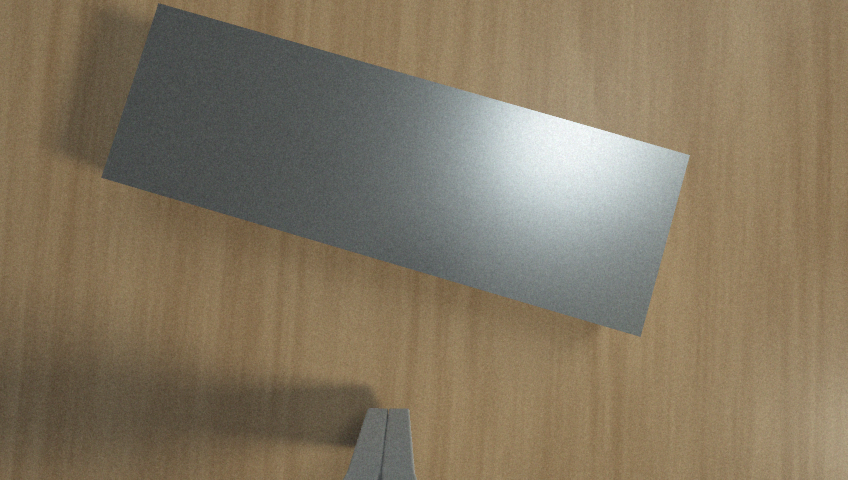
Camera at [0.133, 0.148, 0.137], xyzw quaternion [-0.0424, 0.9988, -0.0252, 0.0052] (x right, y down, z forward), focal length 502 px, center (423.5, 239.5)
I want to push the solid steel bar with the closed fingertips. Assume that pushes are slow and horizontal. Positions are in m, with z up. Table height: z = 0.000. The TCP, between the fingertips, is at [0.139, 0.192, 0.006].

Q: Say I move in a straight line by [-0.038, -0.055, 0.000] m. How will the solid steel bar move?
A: It slides, and turns counterclockwise by about 20° (seen from above).

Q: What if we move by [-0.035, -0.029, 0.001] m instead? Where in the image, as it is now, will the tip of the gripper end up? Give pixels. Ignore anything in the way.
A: [534, 331]

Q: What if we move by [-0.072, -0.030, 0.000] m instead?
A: [674, 339]
